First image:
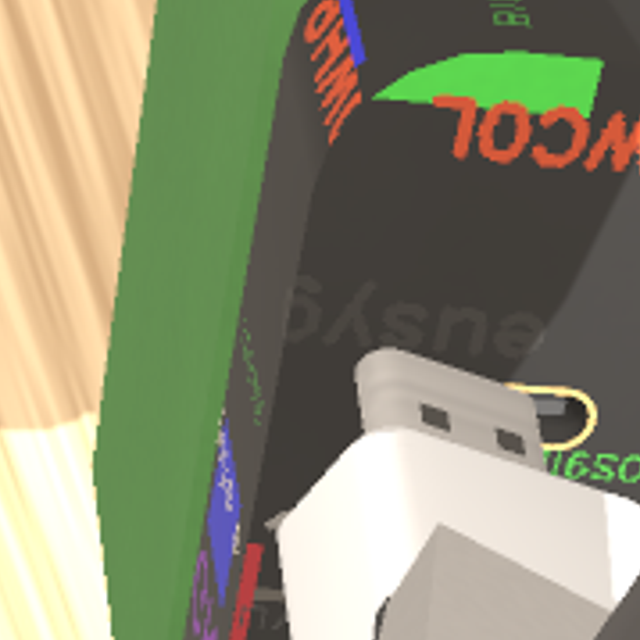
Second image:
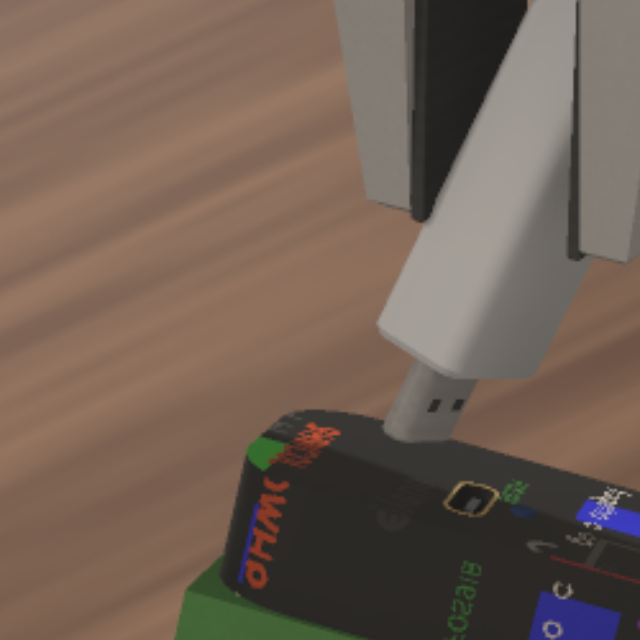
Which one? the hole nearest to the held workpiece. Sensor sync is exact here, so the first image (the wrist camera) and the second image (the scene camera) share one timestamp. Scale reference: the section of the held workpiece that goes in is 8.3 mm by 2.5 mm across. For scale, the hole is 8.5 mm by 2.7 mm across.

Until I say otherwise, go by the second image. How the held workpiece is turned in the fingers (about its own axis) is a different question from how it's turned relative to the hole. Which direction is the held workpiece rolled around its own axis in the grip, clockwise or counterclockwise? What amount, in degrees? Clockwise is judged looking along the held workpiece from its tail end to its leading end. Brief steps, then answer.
Across its leading end, its midline runs from [402, 427] to [427, 443]
Square in the fingers, that would run from [402, 427] to [427, 443]
So it's rolled about 0°
So: 0°
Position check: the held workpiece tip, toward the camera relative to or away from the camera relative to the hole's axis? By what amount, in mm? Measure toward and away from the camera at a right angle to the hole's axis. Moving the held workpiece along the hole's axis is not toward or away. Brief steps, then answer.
The second image: leading end at [414, 435], hole at [471, 499]
The first image: leading end at [445, 384], hole at [493, 415]
Let g be the gap along the axis, d the offset away from the second image's camera, and s the offset to the right in the second image
s ≈ -5.4 mm
In the second image it looks 3.7 mm out along the axis: 0.96 g + 0.27 d = 3.7
In the first image it looks -1.6 mm across the axis (right is positive): 0.97 d - 0.26 s = -1.6
Solving: g = 4.7 mm, d = -3.1 mm
So: 3.1 mm toward
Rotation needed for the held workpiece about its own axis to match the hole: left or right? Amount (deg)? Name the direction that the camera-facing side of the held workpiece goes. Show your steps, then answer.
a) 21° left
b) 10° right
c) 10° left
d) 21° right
Across its leading end, its midline runs from [402, 427] to [427, 443]
Matched to the hole, that would run from [400, 427] to [429, 442]
So it's rolled about 21° left
So: d
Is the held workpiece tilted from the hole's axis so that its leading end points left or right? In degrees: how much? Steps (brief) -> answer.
Leading end at [414, 435]
20 mm back along its center line: [529, 201]
If it were straight, that would be at [475, 182]
The difference has a component of 57.2 px right
At about 13.45 px/mm, that's 57.2 / 13.45 = 4.3 mm
Its tail end leans asin(4.3 / 20) = 12° that way, so its leading end points left
So: 12° left
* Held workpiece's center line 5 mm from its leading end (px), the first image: [461, 480]
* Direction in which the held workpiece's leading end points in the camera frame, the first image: [-0.15, -0.86, 0.49]
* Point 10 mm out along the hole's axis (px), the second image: [501, 377]
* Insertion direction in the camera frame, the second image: [-0.22, 0.94, 0.28]
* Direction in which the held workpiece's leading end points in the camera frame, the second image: [-0.42, 0.86, 0.28]
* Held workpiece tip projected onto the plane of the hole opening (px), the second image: [400, 493]
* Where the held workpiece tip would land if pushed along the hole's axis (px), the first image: [428, 315]
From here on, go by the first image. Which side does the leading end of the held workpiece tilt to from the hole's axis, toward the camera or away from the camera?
Toward
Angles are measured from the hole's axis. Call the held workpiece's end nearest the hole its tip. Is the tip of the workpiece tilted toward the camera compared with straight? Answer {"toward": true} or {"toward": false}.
{"toward": true}
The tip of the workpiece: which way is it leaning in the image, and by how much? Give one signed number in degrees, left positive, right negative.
-3°
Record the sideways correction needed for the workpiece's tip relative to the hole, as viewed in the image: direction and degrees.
Left, 3°
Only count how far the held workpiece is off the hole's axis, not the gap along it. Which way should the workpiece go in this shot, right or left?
It should go right.
